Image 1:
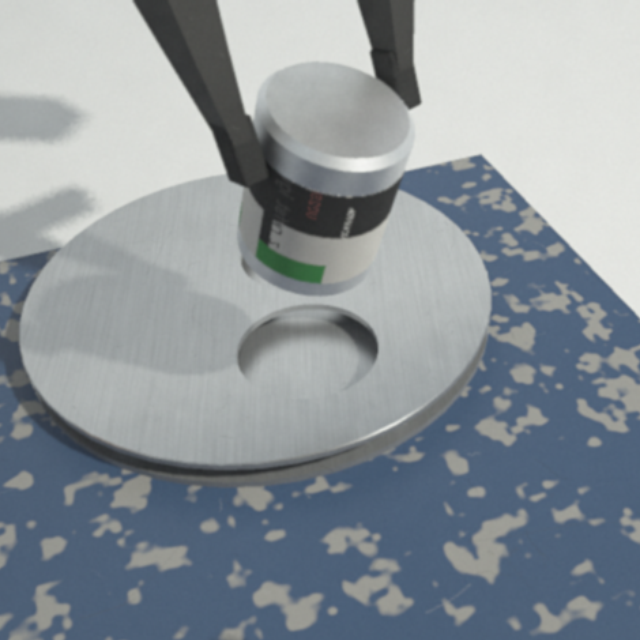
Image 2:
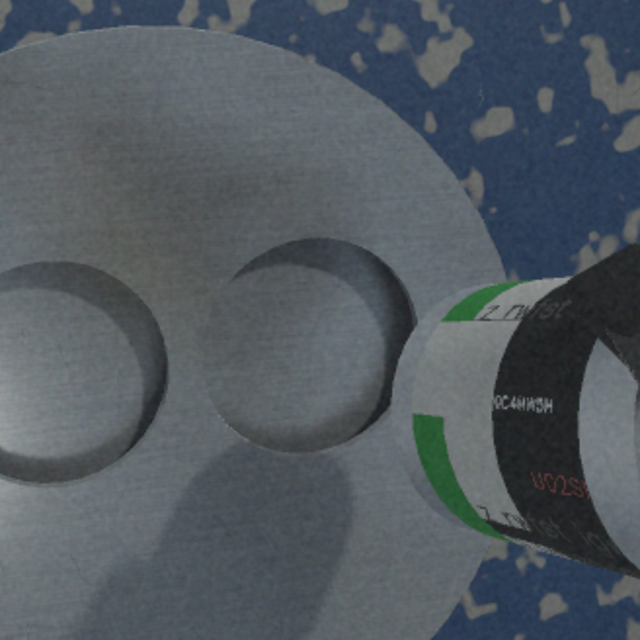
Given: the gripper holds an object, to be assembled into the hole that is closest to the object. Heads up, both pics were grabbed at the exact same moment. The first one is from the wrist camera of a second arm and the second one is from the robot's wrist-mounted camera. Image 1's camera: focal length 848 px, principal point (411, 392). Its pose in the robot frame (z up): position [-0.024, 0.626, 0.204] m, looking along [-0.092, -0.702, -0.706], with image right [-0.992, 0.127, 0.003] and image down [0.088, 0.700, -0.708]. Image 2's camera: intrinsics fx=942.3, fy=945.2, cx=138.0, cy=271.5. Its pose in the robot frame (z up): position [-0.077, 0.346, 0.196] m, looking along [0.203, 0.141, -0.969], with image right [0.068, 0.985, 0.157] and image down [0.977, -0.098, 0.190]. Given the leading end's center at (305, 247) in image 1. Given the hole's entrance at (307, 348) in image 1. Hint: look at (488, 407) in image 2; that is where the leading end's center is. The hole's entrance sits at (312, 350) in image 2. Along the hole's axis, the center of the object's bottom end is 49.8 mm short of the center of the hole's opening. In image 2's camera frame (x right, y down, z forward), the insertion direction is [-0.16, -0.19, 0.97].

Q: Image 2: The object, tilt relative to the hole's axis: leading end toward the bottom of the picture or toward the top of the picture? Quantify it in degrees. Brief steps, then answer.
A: Leading end at (488, 407)
20 mm back along its center line: (583, 416)
If it were straight, that would be at (561, 453)
The difference has a component of 33.7 px toward the top of the picture
At about 6.72 px/mm, that's 33.7 / 6.72 = 5.0 mm
Its back end leans asin(5.0 / 20) = 14° that way, so its leading end points toward the bottom of the picture
Final answer: Down, 14°

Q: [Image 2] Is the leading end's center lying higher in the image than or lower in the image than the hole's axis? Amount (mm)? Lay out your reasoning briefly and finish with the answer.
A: Leading end at (488, 407), hole at (312, 350)
Gap along the axis ≈ 49.8 mm
Pushed straight in, it lands at (367, 330)
Its miss has a component of 17.5 px toward the top of the picture
Scale that way ≈ 4.56 px/mm
Offset = 17.5 / 4.56 = 3.8 mm
Final answer: Higher, 3.8 mm

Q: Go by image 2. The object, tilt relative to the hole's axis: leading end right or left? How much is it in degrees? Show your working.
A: Leading end at (488, 407)
20 mm back along its center line: (583, 416)
If it were straight, that would be at (561, 453)
The difference has a component of 23.6 px right
At about 6.46 px/mm, that's 23.6 / 6.46 = 3.7 mm
Its back end leans asin(3.7 / 20) = 11° that way, so its leading end points left
Final answer: Left, 11°
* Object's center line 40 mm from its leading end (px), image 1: (332, 138)
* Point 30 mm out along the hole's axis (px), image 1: (300, 277)
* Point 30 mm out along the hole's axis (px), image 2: (367, 394)
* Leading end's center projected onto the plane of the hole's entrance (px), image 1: (318, 373)
